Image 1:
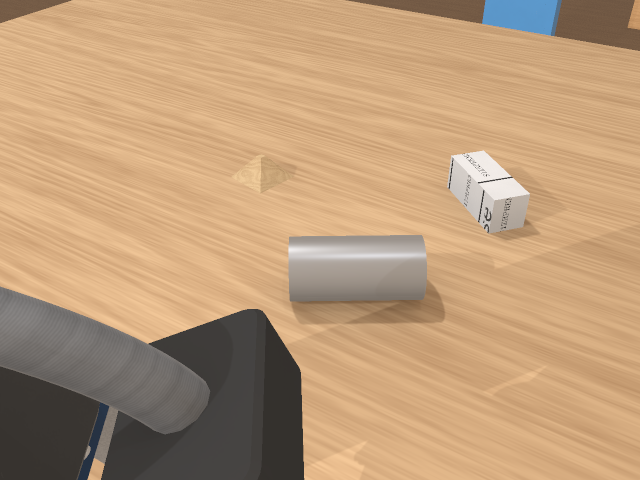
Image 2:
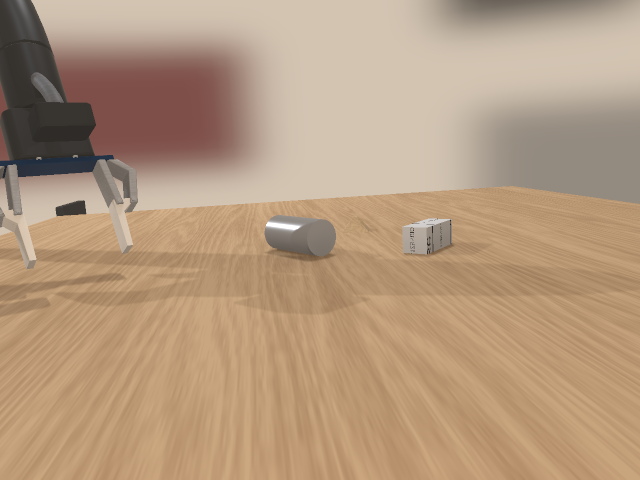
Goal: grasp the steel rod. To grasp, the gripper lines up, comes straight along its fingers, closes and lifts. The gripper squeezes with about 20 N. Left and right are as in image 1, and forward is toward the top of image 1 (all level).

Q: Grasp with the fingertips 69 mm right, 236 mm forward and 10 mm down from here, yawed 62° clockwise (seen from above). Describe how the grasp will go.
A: A finger hits the steel rod on the way in.
